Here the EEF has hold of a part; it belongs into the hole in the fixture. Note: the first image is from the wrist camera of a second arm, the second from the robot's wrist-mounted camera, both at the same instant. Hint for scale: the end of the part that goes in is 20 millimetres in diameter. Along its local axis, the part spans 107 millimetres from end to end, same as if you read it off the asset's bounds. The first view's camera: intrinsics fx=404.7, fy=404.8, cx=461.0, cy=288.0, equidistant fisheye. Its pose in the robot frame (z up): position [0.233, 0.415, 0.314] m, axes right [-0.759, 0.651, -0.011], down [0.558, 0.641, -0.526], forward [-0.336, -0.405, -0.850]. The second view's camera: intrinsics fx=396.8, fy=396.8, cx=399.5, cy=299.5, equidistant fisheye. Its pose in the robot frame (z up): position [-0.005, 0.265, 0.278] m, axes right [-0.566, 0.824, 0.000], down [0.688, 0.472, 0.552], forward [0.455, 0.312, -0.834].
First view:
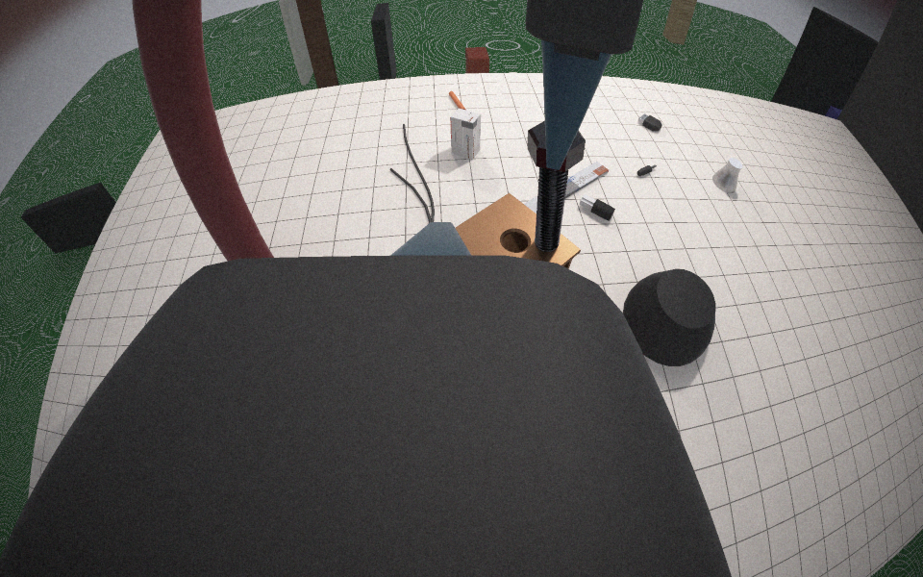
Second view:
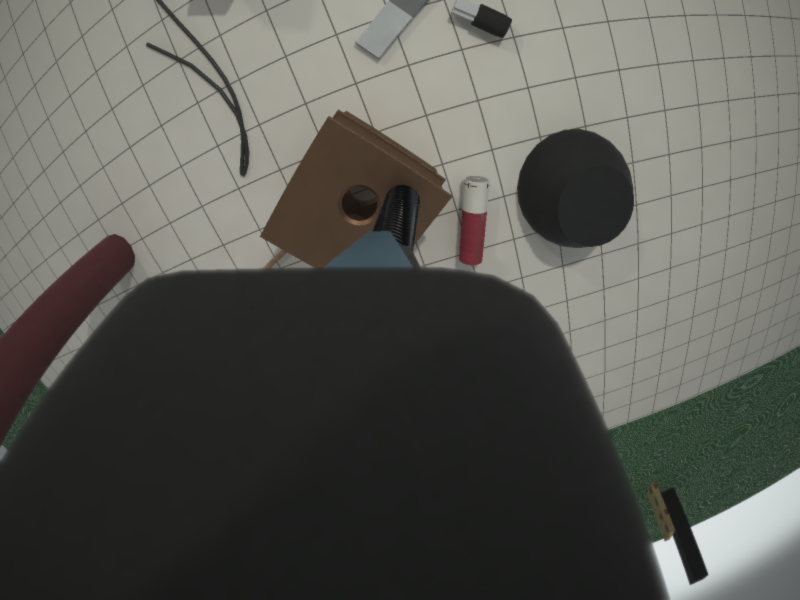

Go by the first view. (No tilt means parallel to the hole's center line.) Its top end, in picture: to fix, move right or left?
right
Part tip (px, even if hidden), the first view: (546, 243)
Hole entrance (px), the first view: (515, 240)
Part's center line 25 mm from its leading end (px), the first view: (548, 222)
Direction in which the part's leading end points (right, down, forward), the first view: [0.10, 0.54, 0.84]
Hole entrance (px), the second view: (359, 205)
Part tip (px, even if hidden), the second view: (402, 200)
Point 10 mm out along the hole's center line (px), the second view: (357, 211)
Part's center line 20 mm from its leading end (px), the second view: (399, 212)
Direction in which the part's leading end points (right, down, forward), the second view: [0.09, -0.55, 0.83]
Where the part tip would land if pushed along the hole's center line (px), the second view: (402, 199)
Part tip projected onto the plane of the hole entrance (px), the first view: (546, 243)
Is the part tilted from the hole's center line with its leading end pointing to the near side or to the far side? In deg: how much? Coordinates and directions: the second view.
1 degree to the near side
